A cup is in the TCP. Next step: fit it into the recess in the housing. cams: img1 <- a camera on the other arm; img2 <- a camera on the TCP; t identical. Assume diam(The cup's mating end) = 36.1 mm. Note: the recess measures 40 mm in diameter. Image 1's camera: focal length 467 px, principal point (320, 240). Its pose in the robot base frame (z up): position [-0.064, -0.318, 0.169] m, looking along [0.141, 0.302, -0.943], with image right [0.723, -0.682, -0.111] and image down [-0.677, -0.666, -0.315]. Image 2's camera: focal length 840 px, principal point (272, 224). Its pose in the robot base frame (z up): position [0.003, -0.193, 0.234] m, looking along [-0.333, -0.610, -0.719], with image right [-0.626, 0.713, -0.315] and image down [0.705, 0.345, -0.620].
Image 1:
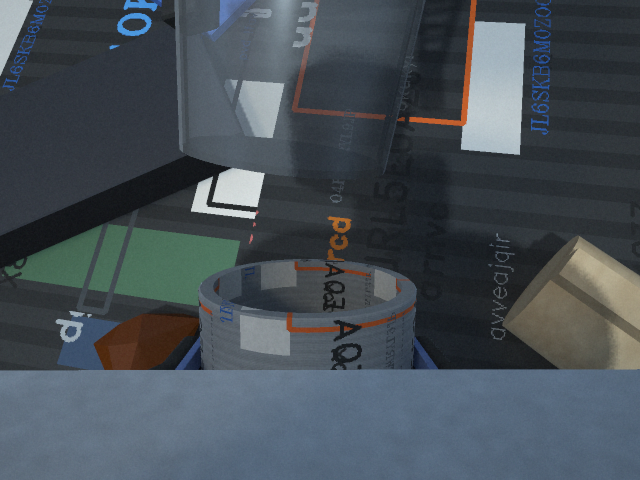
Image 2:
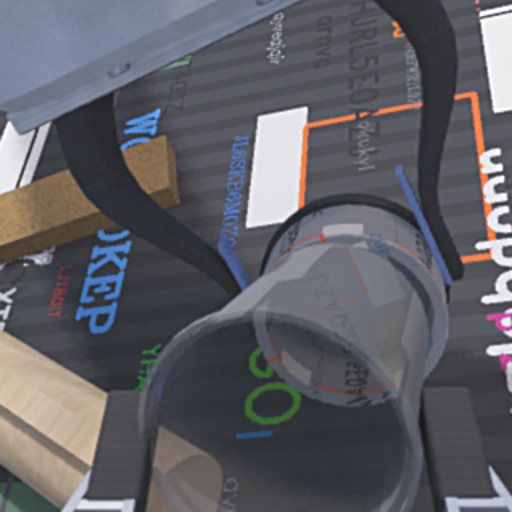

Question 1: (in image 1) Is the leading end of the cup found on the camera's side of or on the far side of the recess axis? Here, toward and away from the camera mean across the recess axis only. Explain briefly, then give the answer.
Image 1: leading end at (284, 156), recess at (308, 282)
Image 2: leading end at (338, 329), recess at (349, 324)
Let g be the gap along the axis, d the offset away from image 1's camera, and s the offset to the right in image 1
s ≈ -4.6 mm
In image 1 it looks 22.3 mm out along the axis: 0.96 g + 0.27 d + 0.01 s = 22.3
In image 2 it looks 1.1 mm out along the axis: 0.47 g + 0.76 d + 0.44 s = 1.1
Solving: g = 26.8 mm, d = -12.4 mm
=> Camera's side
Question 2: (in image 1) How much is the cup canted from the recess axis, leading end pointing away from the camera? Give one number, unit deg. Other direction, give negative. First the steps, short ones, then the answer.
If it were straight, the cup would be seen about 90° from end-on
It's seen about 81° from end-on
Its back end leans 90 - 81 = 9° towards the camera, so its leading end points away from the camera
=> 9
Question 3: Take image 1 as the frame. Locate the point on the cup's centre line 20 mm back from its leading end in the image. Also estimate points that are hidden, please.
(296, 35)
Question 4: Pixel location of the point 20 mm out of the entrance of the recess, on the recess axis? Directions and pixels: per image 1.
(308, 188)
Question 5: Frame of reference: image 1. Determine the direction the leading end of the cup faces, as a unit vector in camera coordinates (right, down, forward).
[-0.13, 0.94, 0.31]
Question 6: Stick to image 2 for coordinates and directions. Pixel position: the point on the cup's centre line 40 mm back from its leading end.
(282, 429)
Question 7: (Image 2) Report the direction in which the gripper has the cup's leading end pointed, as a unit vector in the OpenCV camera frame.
[0.29, -0.28, 0.91]
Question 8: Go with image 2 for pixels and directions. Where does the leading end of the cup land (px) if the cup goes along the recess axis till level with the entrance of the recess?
(344, 273)
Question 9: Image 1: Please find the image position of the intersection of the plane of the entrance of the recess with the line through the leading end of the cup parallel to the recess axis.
(285, 299)
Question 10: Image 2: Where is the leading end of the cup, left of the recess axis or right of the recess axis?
Left
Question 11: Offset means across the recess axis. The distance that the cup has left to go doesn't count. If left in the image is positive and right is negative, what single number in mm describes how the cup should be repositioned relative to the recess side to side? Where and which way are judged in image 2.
-2.4 mm
